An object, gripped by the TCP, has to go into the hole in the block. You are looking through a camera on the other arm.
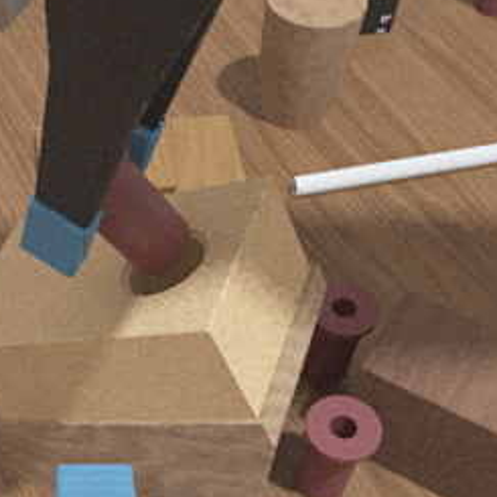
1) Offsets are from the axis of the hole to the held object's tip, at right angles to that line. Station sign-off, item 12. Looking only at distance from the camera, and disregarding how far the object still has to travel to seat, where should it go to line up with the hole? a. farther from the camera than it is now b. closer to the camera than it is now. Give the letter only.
b

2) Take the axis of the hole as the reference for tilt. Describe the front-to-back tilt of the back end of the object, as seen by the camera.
Leaning toward the camera

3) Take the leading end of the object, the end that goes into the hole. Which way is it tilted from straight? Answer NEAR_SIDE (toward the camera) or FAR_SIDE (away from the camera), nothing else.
FAR_SIDE

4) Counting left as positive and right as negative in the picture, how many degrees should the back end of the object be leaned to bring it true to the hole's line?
-11°

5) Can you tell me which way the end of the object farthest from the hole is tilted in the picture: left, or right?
Left

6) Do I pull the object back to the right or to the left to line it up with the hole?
left
